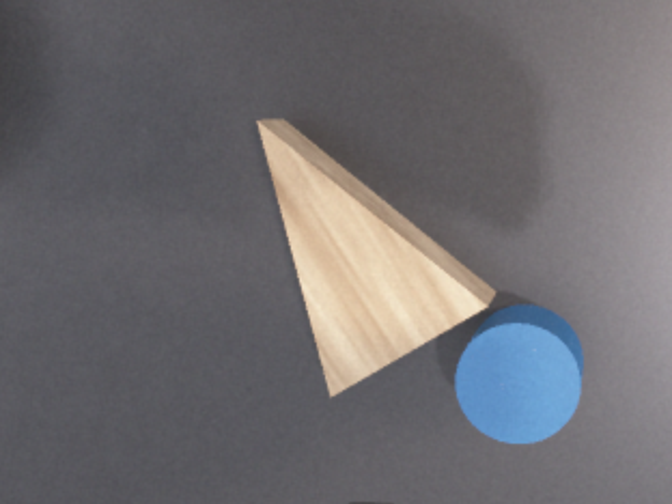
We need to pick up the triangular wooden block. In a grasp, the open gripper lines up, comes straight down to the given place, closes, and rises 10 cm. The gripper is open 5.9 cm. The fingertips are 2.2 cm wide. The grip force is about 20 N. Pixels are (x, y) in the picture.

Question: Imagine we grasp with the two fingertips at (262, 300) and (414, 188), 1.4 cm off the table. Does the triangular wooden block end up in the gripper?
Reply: Yes
